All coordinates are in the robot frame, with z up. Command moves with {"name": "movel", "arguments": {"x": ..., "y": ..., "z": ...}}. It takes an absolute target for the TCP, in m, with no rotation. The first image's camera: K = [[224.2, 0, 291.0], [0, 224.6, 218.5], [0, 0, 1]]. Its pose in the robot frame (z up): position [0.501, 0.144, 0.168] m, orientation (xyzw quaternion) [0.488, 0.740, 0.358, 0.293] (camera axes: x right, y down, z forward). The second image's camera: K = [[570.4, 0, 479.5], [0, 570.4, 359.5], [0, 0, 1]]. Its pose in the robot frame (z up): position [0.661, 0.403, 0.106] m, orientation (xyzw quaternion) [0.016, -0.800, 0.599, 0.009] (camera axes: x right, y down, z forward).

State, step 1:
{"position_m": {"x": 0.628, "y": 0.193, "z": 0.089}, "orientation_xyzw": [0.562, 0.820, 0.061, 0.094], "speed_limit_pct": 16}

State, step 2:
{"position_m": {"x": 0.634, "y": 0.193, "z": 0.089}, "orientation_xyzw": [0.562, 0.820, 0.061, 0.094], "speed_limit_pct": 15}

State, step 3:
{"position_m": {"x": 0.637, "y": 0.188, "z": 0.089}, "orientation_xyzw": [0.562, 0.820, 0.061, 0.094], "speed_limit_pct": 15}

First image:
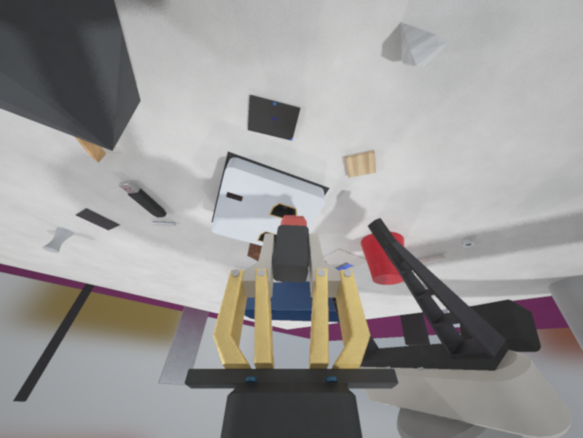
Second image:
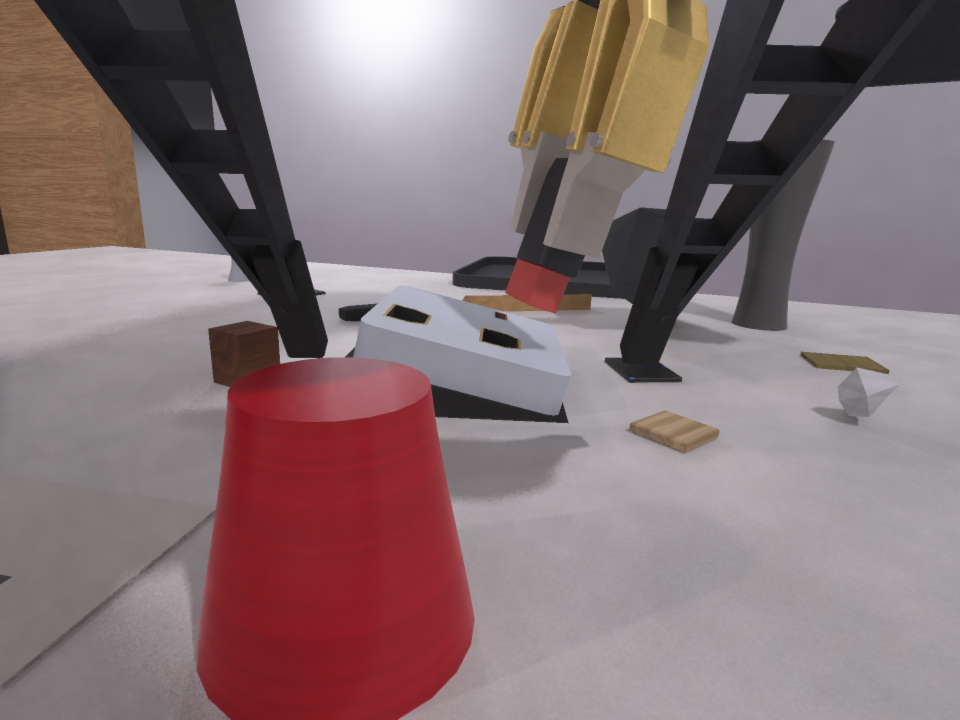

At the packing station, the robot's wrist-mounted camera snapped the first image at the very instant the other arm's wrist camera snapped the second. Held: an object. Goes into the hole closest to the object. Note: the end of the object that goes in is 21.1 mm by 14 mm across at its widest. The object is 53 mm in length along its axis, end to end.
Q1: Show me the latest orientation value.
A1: [0.562, 0.820, 0.061, 0.094]
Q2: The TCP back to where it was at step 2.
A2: {"name": "movel", "arguments": {"x": 0.634, "y": 0.193, "z": 0.089}}
